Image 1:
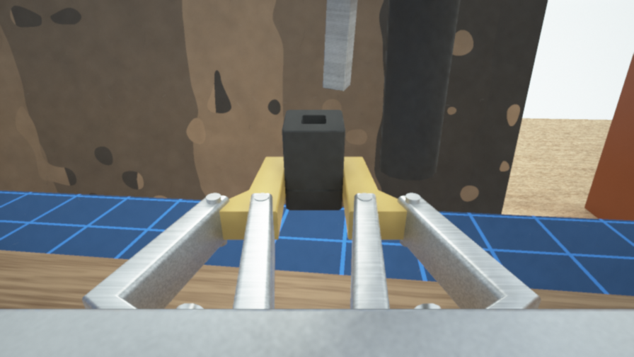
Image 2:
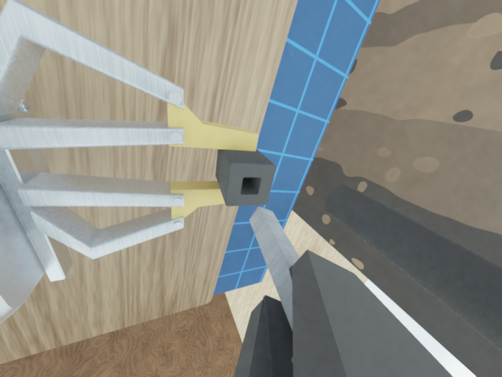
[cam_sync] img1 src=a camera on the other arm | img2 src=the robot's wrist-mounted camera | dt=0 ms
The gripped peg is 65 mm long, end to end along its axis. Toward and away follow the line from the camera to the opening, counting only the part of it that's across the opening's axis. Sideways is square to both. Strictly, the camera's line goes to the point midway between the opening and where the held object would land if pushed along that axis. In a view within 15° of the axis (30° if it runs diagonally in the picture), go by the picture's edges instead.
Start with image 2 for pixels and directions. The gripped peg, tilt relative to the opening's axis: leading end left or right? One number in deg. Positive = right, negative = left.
+3
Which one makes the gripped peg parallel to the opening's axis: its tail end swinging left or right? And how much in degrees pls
Right, 3 deg
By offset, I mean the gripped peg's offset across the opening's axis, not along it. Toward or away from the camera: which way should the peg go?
Toward the camera
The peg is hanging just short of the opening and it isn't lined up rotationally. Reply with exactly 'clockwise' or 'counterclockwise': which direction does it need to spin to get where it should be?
counterclockwise
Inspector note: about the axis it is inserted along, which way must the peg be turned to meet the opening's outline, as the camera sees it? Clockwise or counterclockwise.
counterclockwise
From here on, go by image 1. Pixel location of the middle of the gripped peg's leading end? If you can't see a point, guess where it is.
[336, 86]
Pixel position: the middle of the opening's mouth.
[313, 119]
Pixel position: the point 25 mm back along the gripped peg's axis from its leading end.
[341, 10]
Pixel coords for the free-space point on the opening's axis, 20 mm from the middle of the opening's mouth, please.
[313, 64]
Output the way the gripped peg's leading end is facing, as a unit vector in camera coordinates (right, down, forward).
[-0.04, 0.84, 0.54]
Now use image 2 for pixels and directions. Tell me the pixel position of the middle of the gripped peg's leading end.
[260, 215]
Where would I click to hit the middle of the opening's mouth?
[250, 186]
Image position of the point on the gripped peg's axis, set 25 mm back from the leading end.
[284, 264]
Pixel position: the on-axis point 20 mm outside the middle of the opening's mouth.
[267, 210]
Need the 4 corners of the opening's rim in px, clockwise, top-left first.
[243, 177], [261, 177], [258, 194], [240, 194]
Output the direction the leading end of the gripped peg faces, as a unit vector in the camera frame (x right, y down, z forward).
[-0.26, -0.50, 0.82]
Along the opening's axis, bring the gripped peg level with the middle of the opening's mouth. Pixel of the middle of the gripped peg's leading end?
[252, 201]
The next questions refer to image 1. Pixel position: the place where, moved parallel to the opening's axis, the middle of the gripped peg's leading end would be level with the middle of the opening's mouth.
[335, 117]
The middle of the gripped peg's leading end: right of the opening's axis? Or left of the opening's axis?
Right
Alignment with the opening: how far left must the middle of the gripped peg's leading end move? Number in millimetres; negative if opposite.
+8.2
